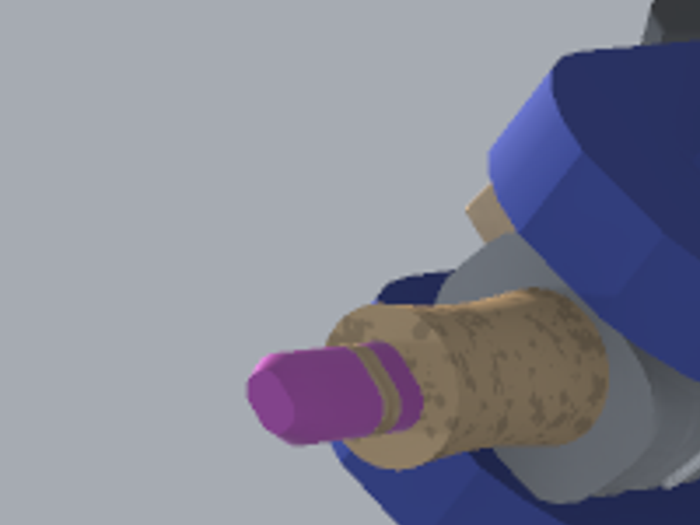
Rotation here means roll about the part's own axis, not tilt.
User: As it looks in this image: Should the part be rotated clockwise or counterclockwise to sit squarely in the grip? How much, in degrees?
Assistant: counterclockwise, 13°
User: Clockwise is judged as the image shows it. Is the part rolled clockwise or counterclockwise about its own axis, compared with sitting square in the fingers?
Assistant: clockwise
